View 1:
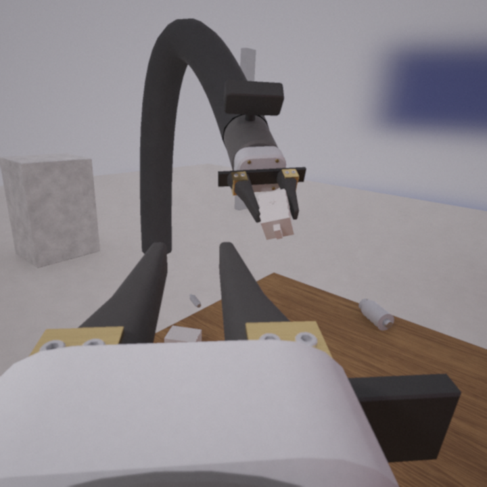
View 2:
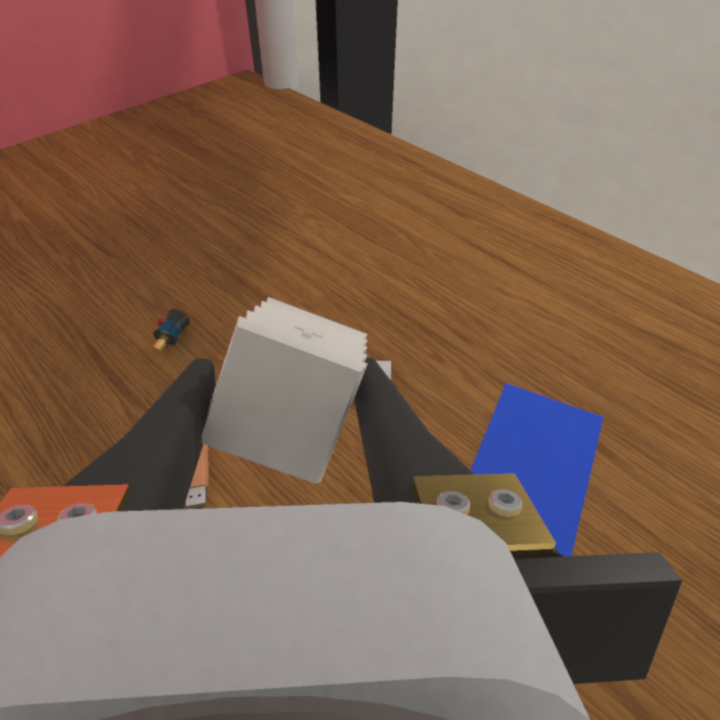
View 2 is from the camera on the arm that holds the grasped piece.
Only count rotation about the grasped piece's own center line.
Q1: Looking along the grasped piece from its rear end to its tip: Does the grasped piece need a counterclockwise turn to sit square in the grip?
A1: yes

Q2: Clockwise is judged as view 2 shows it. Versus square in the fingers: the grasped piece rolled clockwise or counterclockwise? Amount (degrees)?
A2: 19.8 deg clockwise
